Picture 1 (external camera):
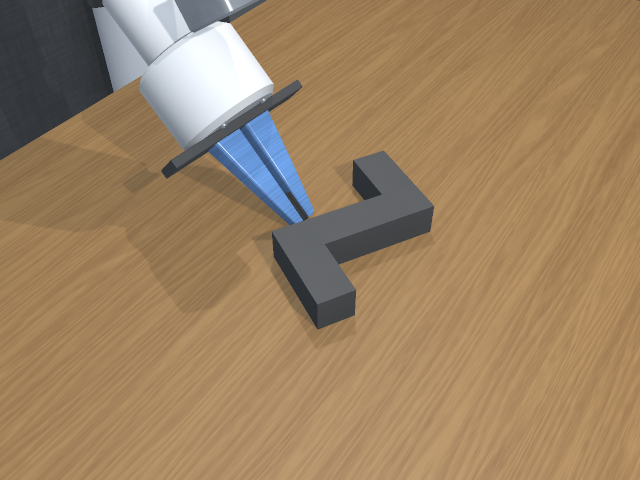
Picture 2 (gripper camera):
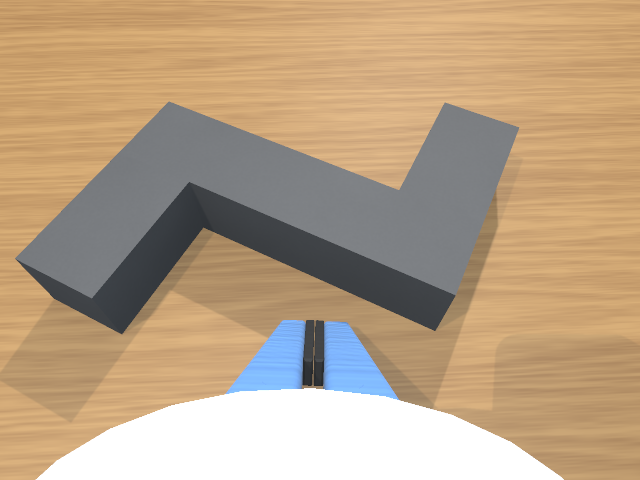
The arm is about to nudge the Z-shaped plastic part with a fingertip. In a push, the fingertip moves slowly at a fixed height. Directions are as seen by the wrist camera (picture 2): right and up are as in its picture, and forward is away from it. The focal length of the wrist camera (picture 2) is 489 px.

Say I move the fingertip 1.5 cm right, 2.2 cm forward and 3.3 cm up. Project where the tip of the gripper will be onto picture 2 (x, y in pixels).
[365, 207]

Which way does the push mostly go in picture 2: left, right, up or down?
up

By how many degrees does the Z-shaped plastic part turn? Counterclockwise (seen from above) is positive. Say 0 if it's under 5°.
26

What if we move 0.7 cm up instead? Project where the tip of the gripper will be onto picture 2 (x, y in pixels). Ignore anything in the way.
[314, 306]

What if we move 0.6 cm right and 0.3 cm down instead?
[336, 344]
